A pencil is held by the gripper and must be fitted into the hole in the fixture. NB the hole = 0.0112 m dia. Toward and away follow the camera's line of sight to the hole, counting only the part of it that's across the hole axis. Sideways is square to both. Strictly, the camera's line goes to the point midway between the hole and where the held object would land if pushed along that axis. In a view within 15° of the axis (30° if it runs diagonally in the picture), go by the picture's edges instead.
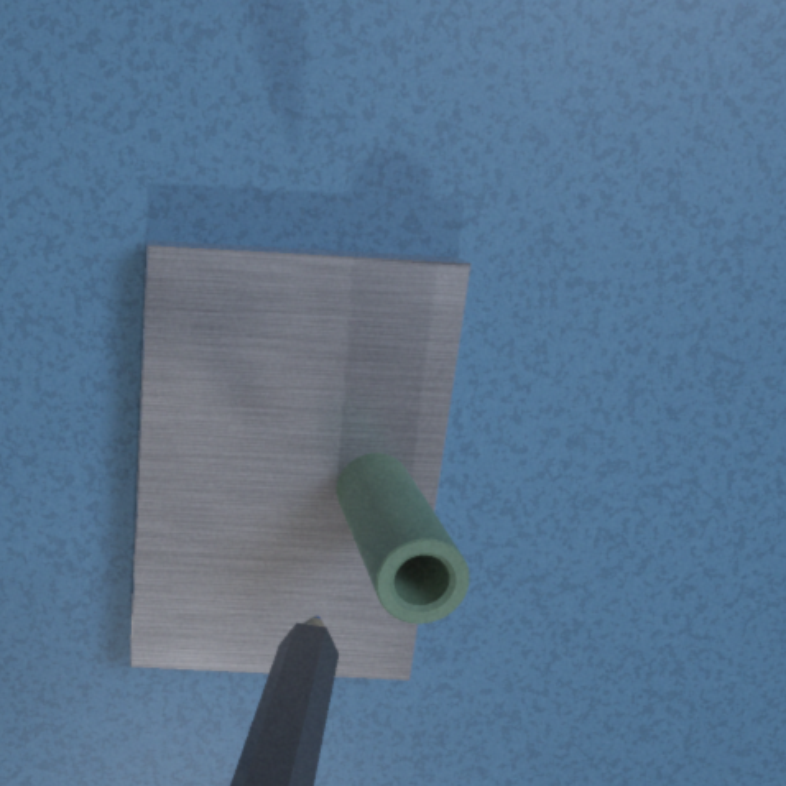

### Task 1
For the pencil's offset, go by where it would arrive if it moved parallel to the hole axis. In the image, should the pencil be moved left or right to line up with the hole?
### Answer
Right

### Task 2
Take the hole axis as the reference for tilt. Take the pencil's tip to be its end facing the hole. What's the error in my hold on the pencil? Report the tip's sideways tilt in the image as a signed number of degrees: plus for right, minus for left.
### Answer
10°

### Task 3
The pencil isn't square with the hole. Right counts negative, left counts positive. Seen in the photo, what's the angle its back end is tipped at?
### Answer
10°

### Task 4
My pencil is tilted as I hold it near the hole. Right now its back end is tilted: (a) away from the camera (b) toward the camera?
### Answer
b

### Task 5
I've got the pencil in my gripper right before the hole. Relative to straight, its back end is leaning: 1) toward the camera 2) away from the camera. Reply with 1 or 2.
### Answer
1
